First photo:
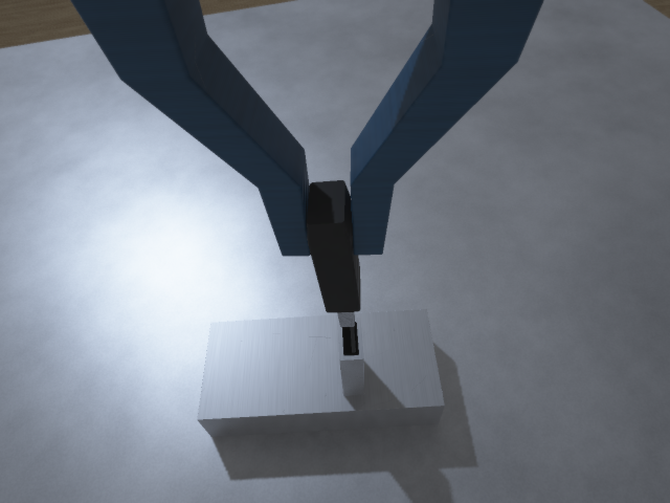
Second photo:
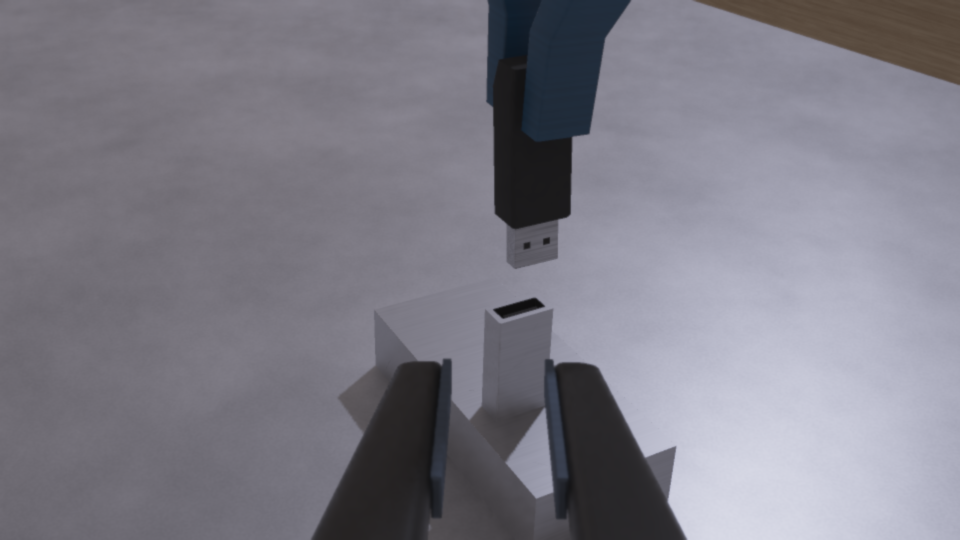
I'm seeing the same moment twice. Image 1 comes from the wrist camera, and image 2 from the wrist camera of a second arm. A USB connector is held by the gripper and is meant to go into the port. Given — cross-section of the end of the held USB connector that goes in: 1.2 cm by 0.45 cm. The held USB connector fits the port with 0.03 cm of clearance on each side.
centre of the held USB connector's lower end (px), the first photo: (347, 310)
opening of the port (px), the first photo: (350, 338)
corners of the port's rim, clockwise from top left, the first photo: (341, 322), (356, 321), (359, 355), (343, 356)
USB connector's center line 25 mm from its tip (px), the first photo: (338, 264)
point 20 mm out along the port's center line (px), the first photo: (348, 306)
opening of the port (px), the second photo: (519, 307)
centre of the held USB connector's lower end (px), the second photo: (532, 260)
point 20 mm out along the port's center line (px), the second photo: (522, 237)
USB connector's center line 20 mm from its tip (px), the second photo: (532, 185)
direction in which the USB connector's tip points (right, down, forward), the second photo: [0.02, 0.88, 0.47]
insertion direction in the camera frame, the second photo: [-0.03, 0.86, 0.51]
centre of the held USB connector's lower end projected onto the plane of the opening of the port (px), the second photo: (529, 304)
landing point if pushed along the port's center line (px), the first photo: (348, 330)
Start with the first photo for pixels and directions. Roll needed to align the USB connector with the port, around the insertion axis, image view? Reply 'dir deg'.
ccw 4
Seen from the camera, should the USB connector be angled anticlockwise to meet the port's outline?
Yes
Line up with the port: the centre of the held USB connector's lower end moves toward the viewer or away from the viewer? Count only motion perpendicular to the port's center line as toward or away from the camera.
toward
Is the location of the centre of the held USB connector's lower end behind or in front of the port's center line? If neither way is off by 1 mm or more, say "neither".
behind
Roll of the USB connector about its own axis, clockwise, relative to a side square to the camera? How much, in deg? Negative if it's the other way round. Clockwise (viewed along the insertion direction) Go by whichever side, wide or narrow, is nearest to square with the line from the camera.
10
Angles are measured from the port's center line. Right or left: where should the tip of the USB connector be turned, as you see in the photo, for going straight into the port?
left
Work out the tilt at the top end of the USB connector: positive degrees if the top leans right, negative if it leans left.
-4°
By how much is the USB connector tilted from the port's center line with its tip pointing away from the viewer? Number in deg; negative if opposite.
1
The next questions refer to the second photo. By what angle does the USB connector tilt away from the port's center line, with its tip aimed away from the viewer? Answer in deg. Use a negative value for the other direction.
-3
